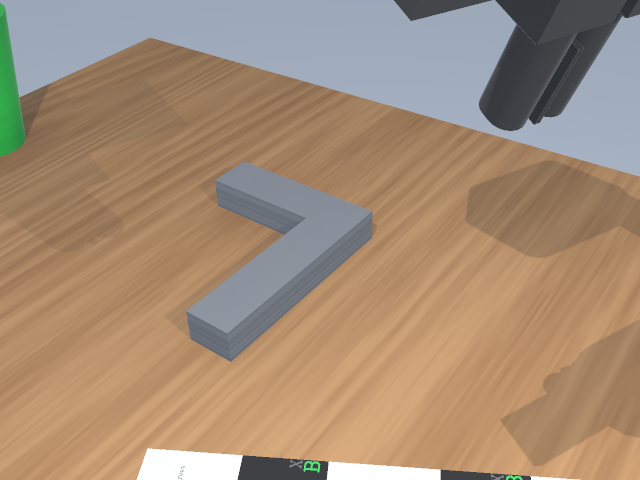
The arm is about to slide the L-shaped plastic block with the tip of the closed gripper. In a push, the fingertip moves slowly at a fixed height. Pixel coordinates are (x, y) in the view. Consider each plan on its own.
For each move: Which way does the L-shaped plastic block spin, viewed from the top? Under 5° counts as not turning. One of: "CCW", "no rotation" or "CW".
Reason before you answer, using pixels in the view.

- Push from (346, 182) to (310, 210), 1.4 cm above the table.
Center of mass: (282, 243)
Looking along the push, its line passes 0.4 cm right of the center of mass.
That leaves almost no lever to turn it.
Answer: no rotation

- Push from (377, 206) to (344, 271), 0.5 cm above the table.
Center of mass: (282, 243)
Looking along the push, its line passes 4.1 cm left of the center of mass.
Pushing on the left turns it clockwise.
Answer: CW

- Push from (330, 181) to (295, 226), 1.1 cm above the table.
Center of mass: (282, 243)
The line of the push goes through the center of mass.
That leaves almost no lever to turn it.
Answer: no rotation

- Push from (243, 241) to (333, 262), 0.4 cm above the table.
Center of mass: (282, 243)
Looking along the push, its line passes 0.1 cm left of the center of mass.
That leaves almost no lever to turn it.
Answer: no rotation

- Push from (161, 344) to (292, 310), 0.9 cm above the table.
Center of mass: (282, 243)
Looking along the push, its line passes 5.8 cm right of the center of mass.
Pushing on the right turns it counterclockwise.
Answer: CCW

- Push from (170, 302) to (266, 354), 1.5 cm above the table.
Center of mass: (282, 243)
Looking along the push, its line passes 8.0 cm right of the center of mass.
Pushing on the right turns it counterclockwise.
Answer: CCW

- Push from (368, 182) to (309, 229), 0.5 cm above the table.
Center of mass: (282, 243)
The line of the push goes through the center of mass.
That leaves almost no lever to turn it.
Answer: no rotation
